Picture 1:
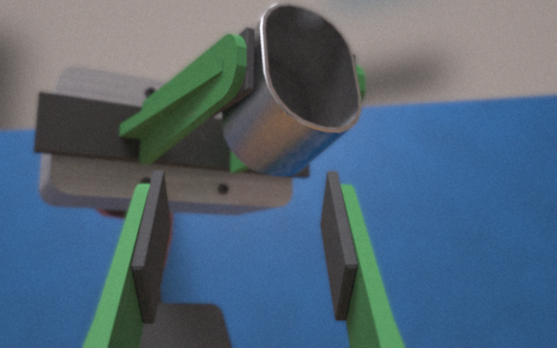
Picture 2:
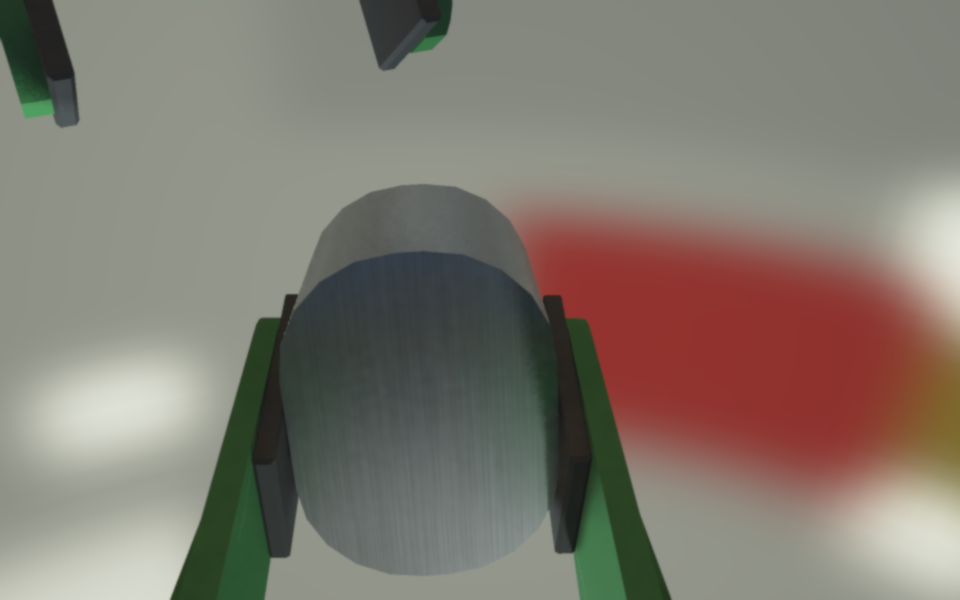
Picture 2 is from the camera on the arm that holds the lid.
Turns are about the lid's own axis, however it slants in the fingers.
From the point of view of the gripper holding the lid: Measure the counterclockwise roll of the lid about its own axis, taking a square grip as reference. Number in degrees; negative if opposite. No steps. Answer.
4
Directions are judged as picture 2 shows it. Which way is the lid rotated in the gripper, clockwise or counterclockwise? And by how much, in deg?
counterclockwise, 4°
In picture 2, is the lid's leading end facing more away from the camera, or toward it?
away
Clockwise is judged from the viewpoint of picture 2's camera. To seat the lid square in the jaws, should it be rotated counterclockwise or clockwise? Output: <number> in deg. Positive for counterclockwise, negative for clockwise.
-4
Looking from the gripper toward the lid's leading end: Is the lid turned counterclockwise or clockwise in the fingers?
counterclockwise
